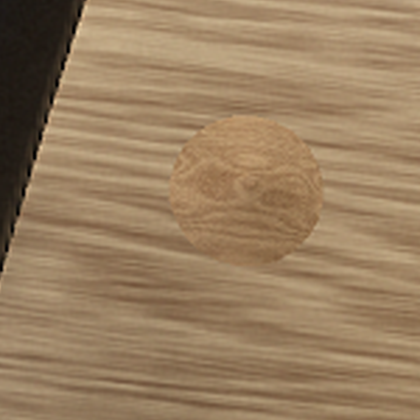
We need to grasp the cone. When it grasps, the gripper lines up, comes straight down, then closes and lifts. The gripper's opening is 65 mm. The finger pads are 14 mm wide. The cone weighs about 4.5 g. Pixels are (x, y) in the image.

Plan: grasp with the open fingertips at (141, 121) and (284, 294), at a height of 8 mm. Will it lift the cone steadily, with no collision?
No.
